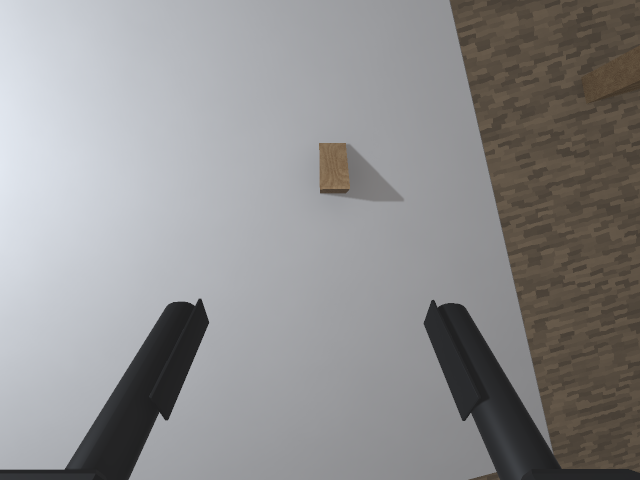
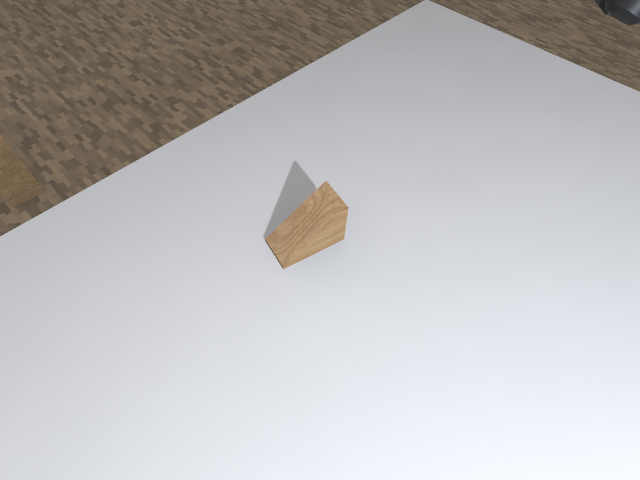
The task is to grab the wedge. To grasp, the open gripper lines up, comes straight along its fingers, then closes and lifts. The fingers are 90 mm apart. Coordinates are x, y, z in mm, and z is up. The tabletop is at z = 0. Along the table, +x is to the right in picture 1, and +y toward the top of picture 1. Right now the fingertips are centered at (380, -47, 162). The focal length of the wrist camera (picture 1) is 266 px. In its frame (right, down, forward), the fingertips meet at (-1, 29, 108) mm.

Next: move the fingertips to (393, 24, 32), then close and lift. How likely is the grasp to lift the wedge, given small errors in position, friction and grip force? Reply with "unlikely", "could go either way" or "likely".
likely

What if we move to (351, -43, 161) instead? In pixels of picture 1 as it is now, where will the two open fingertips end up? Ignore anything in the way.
(132, 300) and (354, 301)

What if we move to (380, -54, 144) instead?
(222, 312) and (411, 313)

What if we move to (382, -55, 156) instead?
(217, 324) and (425, 325)

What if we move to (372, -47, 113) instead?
(226, 282) and (379, 283)

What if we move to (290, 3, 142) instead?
(24, 191) and (219, 193)

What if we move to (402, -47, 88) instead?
(283, 274) and (414, 275)
